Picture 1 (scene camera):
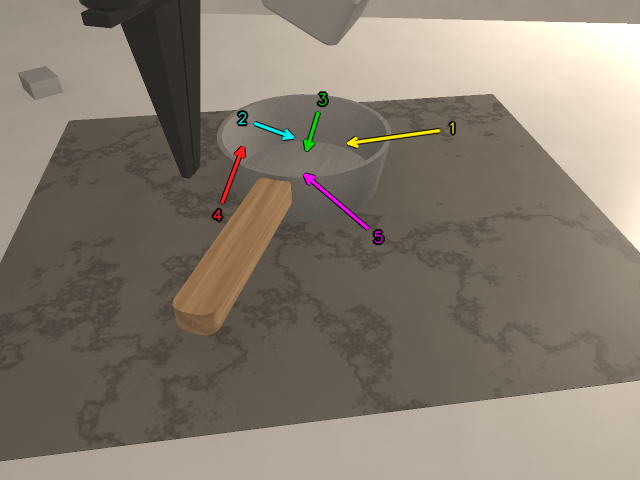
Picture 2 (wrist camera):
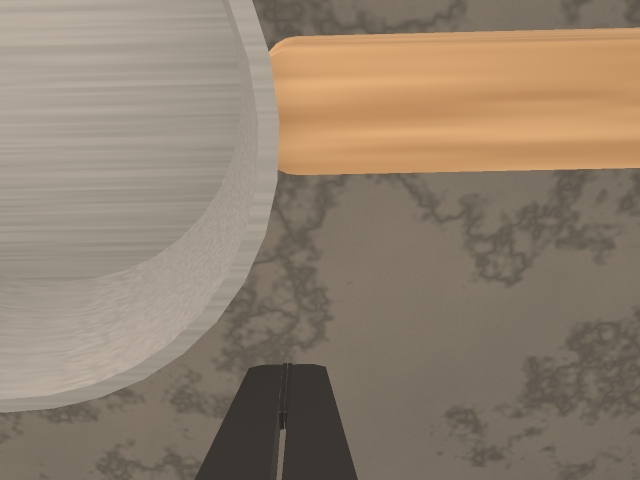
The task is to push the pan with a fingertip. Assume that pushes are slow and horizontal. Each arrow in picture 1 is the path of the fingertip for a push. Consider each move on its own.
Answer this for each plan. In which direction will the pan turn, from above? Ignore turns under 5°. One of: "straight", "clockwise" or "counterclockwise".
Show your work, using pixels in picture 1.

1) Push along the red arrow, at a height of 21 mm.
Center of mass: (300, 169)
Path: (222, 202) to (242, 147)
Looking along the push, its line passes 45 mm left of the center of mass.
Pushing on the left turns it clockwise.
Answer: clockwise

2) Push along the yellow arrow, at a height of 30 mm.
Center of mass: (300, 169)
Path: (438, 130) to (348, 143)
Looking along the push, its line passes 1 mm right of the center of mass.
That leaves almost no lever to turn it.
Answer: straight

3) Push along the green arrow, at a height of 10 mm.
Center of mass: (300, 169)
Path: (318, 113) to (306, 149)
Looking along the push, its line passes 1 mm right of the center of mass.
That leaves almost no lever to turn it.
Answer: straight
